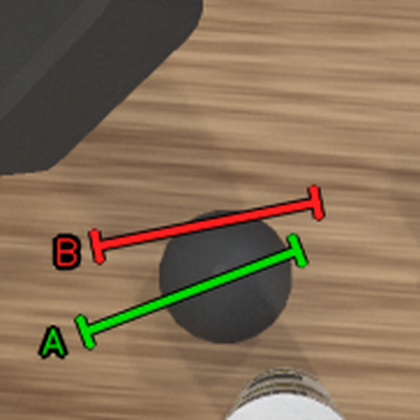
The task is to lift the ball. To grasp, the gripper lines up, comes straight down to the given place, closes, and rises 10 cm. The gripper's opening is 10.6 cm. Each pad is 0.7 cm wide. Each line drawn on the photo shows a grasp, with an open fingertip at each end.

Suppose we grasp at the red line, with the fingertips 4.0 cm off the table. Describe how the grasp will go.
It slips out as the fingers close.
